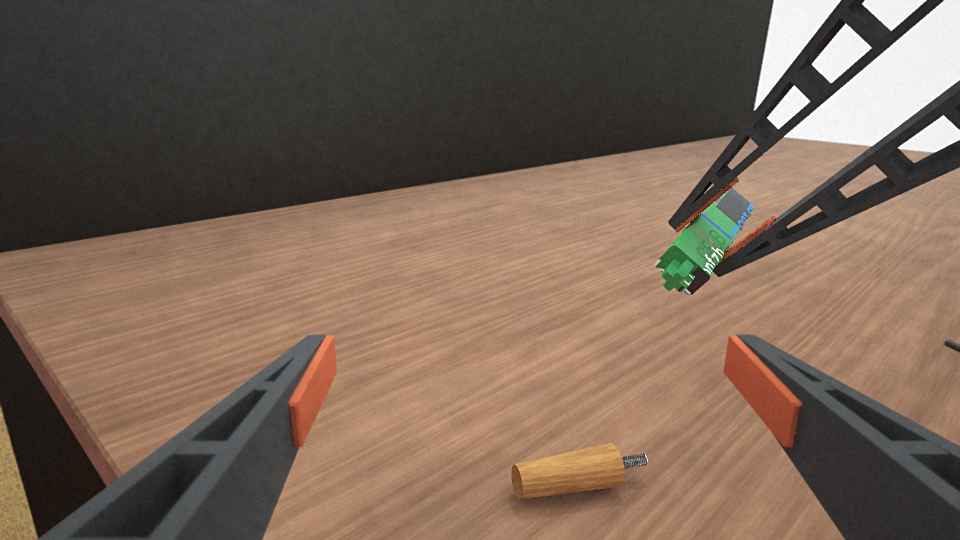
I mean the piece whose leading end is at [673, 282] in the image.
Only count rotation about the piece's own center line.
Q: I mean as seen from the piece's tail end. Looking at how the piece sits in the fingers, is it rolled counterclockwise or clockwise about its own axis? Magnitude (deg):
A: 5° clockwise
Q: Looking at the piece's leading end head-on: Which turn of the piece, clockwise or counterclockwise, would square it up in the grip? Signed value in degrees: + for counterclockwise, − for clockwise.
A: -5
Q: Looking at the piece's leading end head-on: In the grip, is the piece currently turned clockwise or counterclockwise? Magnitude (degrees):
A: 5° counterclockwise
